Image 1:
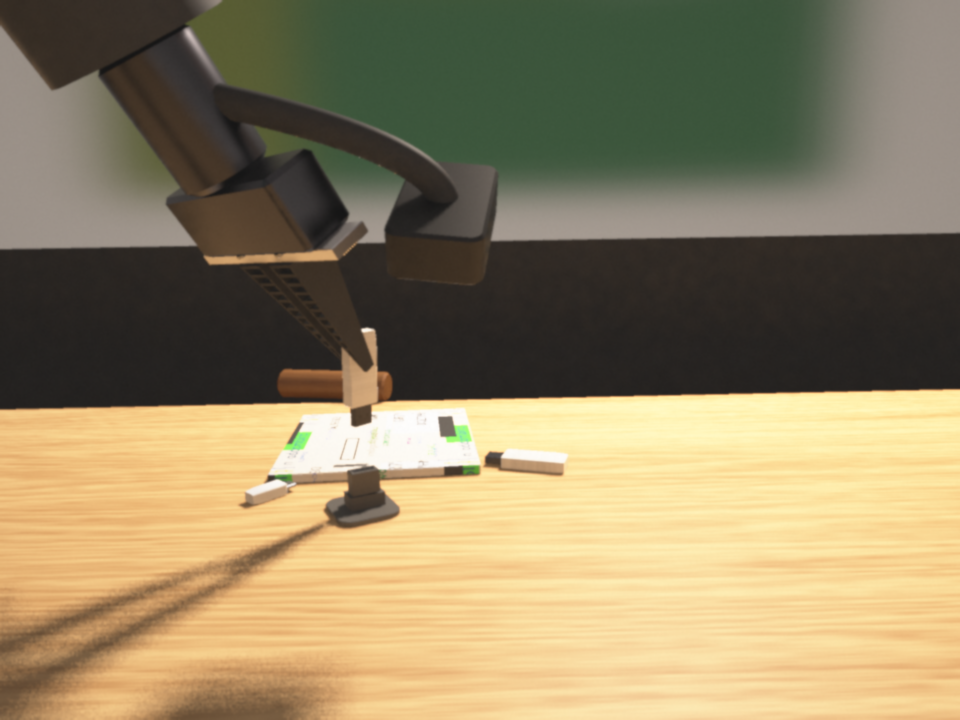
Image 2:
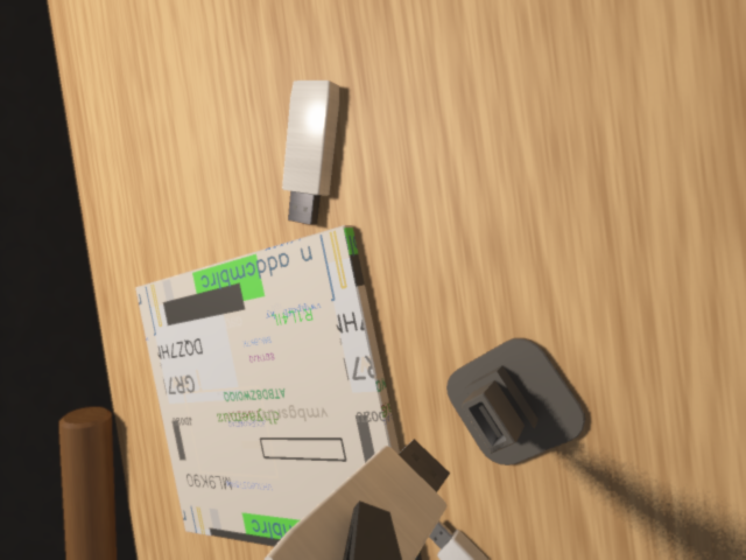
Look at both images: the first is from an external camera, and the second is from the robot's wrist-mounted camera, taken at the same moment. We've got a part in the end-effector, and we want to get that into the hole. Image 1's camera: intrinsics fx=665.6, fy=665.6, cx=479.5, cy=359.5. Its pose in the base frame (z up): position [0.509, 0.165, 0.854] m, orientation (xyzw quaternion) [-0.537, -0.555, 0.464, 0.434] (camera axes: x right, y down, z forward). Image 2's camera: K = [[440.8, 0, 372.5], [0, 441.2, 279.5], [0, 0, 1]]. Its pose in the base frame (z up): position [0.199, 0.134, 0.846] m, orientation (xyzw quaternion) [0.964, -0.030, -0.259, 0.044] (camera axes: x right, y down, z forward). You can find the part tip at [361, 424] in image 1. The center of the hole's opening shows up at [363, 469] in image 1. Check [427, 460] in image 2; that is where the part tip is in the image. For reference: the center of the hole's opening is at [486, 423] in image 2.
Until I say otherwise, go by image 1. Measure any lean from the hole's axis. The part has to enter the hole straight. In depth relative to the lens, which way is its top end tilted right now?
Toward the lens
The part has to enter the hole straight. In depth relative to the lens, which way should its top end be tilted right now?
Away from the lens
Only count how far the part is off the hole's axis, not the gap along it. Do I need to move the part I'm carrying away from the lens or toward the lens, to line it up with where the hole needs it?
I need to move it toward the lens.
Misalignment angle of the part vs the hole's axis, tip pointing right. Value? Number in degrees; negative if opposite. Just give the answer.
-1
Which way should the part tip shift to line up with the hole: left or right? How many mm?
0 mm
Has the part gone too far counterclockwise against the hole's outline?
Yes
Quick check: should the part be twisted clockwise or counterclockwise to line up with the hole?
clockwise
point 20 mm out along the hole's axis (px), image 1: [361, 434]
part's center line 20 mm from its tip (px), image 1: [360, 390]
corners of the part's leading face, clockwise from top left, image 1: [350, 426], [367, 421], [372, 423], [355, 427]
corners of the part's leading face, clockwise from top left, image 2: [414, 437], [451, 472], [441, 484], [405, 449]
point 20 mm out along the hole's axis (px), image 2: [464, 454]
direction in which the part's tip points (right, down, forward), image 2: [0.48, -0.07, 0.88]
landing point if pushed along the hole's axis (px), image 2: [457, 425]
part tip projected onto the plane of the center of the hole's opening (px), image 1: [363, 463]
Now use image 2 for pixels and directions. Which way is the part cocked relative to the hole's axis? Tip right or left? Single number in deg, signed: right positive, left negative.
-1
